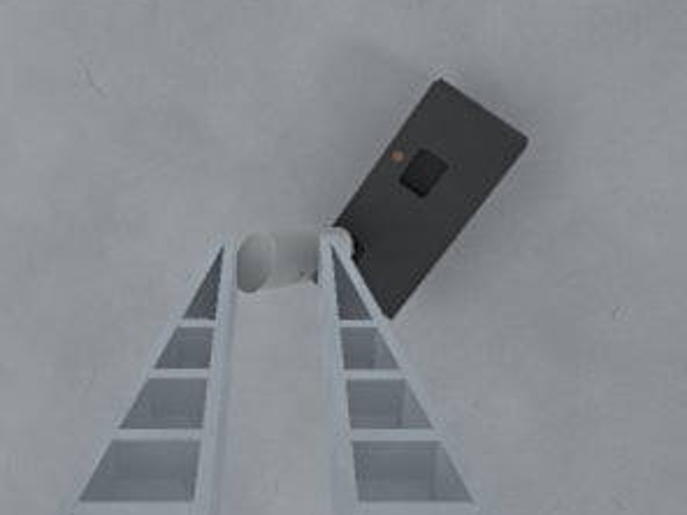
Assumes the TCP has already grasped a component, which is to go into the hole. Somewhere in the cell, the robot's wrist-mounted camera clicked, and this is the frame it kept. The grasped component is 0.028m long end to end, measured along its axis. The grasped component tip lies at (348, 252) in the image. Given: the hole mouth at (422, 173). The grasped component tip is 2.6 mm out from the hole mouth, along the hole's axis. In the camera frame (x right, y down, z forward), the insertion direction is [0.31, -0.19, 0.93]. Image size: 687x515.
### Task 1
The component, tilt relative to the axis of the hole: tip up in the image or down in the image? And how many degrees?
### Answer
7° down
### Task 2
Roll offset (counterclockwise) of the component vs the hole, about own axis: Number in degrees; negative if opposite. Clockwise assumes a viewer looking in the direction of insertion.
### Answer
-4
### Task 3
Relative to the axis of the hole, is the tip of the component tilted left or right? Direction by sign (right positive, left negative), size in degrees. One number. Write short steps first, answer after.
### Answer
Tip at (348, 252)
20 mm back along its center line: (282, 259)
If it were straight, that would be at (325, 279)
The difference has a component of 47.7 px left
At about 4.83 px/mm, that's 47.7 / 4.83 = 9.9 mm
Its rear end leans asin(9.9 / 20) = 30° that way, so its tip points right
So: 30
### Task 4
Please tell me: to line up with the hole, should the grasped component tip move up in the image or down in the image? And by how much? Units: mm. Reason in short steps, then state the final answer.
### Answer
Tip at (348, 252), hole at (422, 173)
Gap along the axis ≈ 2.6 mm
Pushed straight in, it lands at (351, 249)
Its miss has a component of 81.1 px down in the image
Scale that way ≈ 4.46 px/mm
Offset = 81.1 / 4.46 = 18.2 mm
So: 18.2 mm up
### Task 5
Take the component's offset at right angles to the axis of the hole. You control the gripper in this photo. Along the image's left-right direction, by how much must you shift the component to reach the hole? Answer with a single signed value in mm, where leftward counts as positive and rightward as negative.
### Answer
-15.2 mm
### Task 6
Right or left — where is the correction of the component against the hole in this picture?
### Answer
Right
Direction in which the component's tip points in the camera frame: [0.73, -0.01, 0.68]
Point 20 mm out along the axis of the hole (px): (408, 191)
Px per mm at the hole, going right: 4.7
